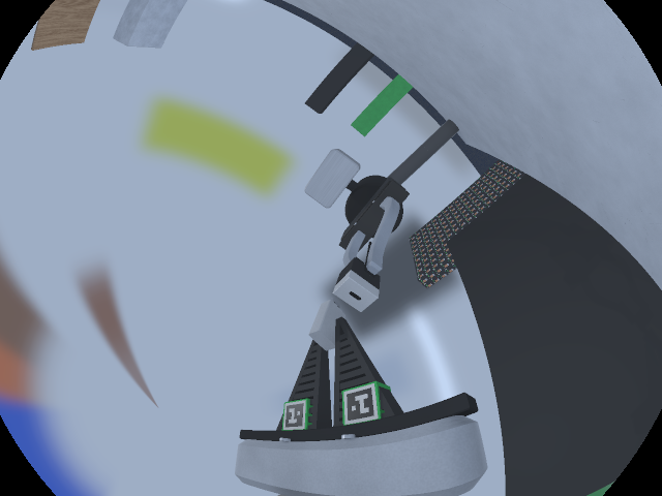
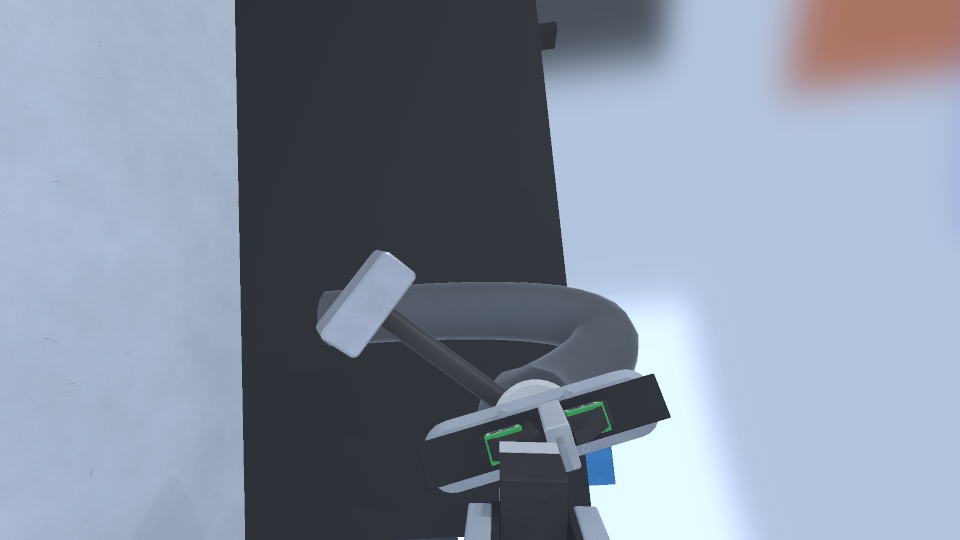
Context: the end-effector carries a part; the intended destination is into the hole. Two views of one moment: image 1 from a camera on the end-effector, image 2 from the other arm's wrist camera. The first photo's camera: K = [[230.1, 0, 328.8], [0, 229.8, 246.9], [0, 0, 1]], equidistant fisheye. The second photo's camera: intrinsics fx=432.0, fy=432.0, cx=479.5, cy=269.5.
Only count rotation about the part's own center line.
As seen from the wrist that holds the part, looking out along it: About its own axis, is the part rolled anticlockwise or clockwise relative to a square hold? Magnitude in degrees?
1 deg clockwise
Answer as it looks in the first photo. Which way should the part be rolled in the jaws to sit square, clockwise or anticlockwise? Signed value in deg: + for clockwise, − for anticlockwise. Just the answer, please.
-1
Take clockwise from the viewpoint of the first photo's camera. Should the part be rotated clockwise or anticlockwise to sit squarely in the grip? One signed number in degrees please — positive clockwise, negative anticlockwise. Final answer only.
-1
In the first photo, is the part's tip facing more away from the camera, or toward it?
Away
